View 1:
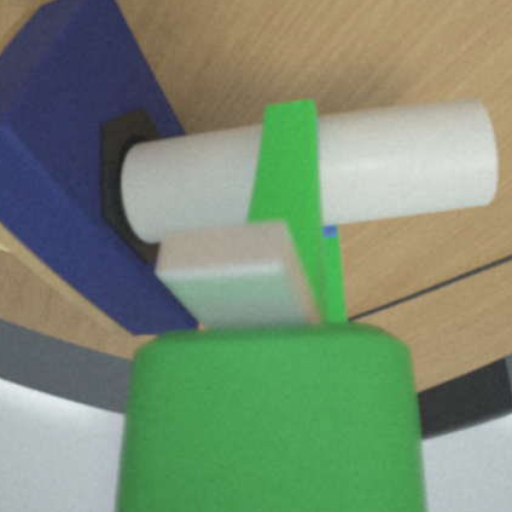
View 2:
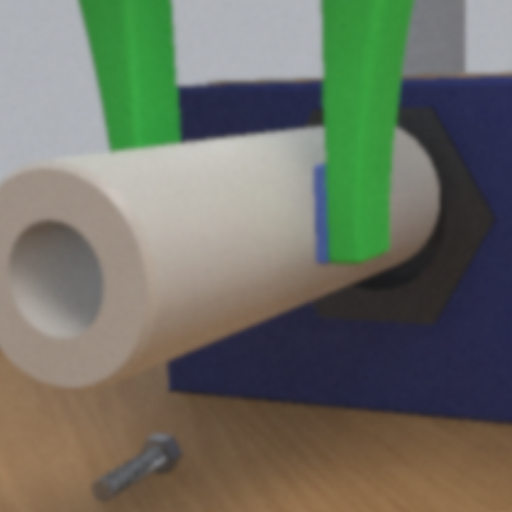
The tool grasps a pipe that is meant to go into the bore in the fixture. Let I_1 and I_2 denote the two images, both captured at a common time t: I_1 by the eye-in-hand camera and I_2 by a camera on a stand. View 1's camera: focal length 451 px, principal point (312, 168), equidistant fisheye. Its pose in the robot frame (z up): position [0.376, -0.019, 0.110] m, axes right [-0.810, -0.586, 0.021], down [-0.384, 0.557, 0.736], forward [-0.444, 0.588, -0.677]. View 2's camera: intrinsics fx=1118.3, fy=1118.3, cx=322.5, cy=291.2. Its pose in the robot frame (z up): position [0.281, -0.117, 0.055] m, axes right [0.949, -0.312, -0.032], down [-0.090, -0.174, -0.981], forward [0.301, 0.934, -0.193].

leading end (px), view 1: (147, 193)
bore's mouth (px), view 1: (145, 182)
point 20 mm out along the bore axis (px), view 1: (206, 171)
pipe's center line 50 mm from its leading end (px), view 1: (319, 171)
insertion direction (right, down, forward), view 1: [-0.98, 0.16, 0.15]
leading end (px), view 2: (369, 195)
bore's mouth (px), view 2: (373, 216)
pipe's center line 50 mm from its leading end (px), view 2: (238, 230)
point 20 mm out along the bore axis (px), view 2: (333, 231)
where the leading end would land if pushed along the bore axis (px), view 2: (373, 194)
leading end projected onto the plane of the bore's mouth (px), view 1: (141, 193)
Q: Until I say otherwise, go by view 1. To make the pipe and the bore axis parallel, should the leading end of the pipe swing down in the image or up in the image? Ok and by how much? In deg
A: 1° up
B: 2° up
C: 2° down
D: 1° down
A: C
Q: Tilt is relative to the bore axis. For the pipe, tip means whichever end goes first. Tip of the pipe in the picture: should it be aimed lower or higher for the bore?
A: lower
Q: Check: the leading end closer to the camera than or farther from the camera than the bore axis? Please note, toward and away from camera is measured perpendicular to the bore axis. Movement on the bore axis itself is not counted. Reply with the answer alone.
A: closer
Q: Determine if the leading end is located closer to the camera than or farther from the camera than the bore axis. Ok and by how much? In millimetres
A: closer, 3 mm
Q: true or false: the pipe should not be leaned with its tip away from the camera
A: false
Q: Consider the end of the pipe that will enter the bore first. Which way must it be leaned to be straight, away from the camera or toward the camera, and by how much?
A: Away from the camera, 2°
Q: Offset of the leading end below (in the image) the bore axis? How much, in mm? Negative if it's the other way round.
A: +3
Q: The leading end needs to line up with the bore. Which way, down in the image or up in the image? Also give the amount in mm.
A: up, 3 mm
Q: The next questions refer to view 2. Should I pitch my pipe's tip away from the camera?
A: Yes.
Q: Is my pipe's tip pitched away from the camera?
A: No.
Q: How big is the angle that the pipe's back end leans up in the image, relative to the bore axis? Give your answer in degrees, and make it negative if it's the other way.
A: +1
